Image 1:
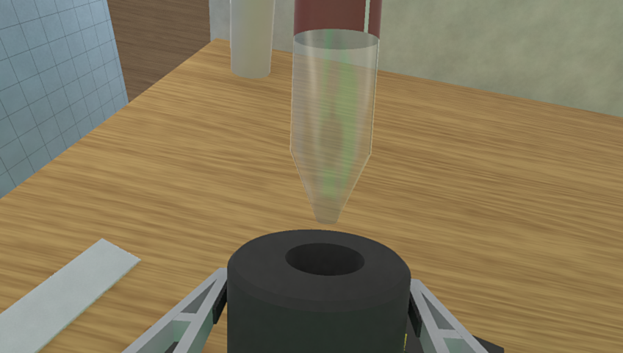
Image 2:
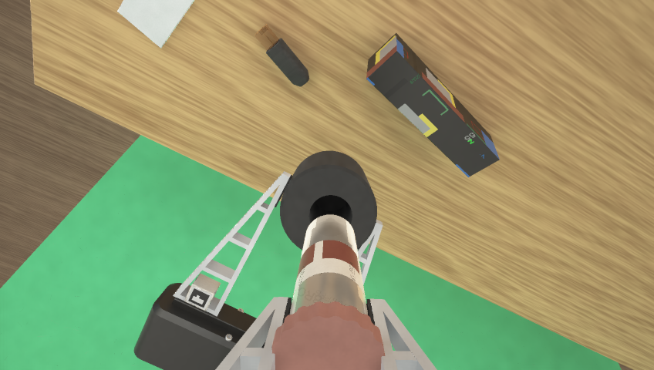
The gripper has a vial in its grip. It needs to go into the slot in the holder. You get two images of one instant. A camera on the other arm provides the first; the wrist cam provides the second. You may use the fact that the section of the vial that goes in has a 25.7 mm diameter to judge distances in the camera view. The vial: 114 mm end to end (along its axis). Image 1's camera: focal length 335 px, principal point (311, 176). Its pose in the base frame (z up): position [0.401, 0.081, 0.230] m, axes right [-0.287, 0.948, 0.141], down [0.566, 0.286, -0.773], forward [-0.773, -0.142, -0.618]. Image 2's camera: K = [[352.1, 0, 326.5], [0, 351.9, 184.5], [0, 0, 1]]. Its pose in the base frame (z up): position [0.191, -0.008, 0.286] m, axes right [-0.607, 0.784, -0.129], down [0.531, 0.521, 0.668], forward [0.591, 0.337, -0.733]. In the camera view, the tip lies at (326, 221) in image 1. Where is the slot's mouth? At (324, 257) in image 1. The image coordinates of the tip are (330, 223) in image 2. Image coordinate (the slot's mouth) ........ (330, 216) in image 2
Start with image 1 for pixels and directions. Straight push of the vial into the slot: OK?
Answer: Yes. It's lined up and straight, so push it straight in.
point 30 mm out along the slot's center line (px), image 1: (329, 169)
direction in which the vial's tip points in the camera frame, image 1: [-0.04, 0.99, 0.17]
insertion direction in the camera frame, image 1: [-0.04, 0.99, 0.17]
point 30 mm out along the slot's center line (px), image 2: (330, 234)
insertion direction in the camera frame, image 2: [0.02, -0.23, 0.97]
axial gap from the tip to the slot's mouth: 12.6 mm
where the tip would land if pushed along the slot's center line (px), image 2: (330, 216)
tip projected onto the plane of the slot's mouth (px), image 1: (324, 257)
